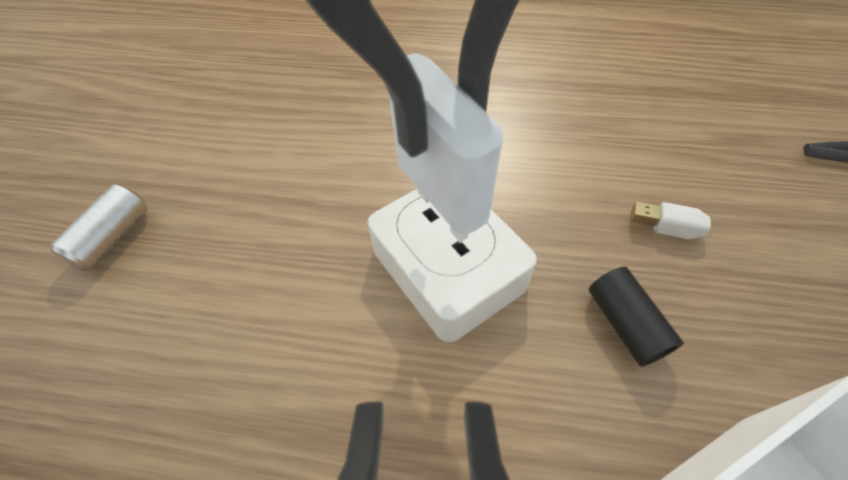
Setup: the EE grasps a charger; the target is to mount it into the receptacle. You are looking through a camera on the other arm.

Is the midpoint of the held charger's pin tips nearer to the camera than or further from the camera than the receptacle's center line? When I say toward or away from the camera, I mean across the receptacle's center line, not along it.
nearer
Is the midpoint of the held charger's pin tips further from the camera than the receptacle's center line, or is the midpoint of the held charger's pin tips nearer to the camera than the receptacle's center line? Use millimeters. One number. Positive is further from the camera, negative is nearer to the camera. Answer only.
-6.8
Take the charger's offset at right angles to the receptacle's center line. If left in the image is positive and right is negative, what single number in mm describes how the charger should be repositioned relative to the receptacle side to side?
-1.3 mm
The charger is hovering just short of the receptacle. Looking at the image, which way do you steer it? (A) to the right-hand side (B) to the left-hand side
A
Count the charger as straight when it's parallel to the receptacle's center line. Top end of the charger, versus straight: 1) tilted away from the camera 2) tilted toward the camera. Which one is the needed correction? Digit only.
1
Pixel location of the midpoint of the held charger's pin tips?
x=442, y=215
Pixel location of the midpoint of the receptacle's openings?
x=445, y=231
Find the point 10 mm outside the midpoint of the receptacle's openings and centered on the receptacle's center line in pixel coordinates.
x=445, y=217
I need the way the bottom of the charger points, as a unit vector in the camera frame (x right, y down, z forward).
[0.03, 0.47, 0.88]
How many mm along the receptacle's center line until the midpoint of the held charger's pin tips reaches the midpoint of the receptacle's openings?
20.8 mm
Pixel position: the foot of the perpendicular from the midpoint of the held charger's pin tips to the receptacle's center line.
x=445, y=201
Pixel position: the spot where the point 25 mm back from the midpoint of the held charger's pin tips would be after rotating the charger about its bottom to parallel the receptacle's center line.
x=442, y=171
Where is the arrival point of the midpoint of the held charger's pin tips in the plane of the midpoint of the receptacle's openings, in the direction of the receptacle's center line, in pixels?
x=442, y=244
